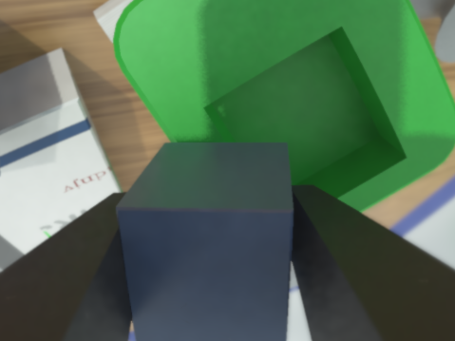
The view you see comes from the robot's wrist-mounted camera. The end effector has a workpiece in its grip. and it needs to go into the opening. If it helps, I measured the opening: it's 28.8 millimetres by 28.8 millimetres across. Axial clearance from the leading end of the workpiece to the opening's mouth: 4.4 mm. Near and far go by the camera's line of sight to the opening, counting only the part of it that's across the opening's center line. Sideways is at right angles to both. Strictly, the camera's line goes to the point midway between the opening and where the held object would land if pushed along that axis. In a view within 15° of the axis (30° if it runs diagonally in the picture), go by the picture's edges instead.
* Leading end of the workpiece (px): (227, 198)
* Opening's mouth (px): (311, 132)
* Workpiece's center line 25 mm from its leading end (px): (209, 270)
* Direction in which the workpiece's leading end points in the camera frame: [0.12, -0.40, 0.91]
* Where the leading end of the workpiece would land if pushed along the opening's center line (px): (226, 189)
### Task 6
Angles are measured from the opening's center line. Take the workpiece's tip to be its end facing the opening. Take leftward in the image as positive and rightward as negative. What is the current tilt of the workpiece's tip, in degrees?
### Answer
-7°
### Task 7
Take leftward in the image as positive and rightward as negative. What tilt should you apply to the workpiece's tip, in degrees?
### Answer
7°
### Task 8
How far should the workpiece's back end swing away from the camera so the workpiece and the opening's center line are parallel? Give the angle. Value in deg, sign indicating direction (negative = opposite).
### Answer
+3
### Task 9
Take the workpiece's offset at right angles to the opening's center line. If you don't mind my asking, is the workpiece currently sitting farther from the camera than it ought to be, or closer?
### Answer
farther
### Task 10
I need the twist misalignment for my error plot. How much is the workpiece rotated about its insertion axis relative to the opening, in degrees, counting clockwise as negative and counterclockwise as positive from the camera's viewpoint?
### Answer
-30°
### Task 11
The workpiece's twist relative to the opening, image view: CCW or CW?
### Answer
CW
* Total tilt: 8 degrees
